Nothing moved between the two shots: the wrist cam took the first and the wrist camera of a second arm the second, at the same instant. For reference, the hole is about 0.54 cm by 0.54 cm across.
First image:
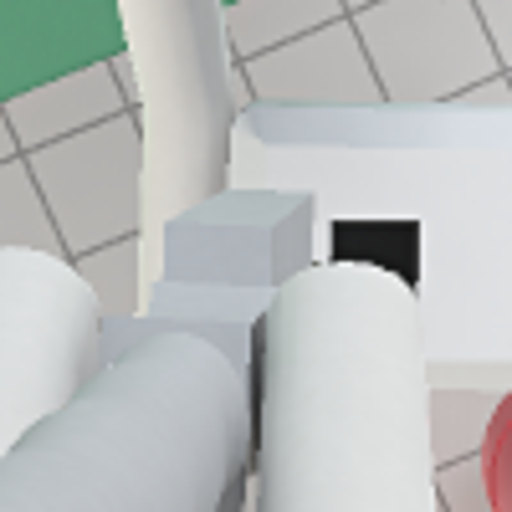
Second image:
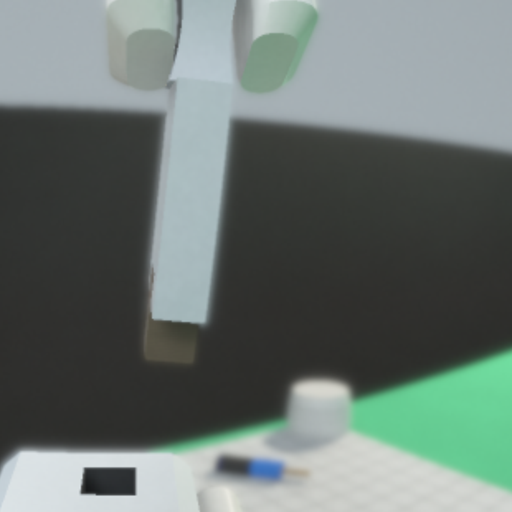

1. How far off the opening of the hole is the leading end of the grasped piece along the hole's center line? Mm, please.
14.2 mm

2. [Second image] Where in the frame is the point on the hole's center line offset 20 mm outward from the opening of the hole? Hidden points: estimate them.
[106, 298]

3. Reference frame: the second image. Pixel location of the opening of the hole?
[108, 480]

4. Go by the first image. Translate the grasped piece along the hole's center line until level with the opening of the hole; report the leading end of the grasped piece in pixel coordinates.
[280, 270]

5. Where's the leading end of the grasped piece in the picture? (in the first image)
[277, 301]

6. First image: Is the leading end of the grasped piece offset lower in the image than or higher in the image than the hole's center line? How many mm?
0.4 mm lower

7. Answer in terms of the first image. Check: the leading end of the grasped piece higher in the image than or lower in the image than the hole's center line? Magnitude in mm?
0.4 mm lower

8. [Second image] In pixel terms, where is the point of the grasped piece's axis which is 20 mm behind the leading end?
[190, 149]

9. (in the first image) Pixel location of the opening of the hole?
[374, 264]

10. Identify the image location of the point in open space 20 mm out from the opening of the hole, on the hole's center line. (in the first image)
[389, 308]

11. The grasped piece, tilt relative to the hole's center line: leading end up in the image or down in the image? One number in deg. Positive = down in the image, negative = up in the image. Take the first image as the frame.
0

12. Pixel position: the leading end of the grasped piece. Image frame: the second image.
[167, 354]

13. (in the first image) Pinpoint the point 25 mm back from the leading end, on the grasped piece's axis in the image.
[215, 375]

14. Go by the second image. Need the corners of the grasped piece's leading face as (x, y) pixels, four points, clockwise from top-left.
[143, 344], [189, 348], [193, 364], [143, 360]

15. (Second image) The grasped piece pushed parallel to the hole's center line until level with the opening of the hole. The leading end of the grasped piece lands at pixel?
[164, 477]

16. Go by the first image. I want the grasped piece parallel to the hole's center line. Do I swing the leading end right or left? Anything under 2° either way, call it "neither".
left
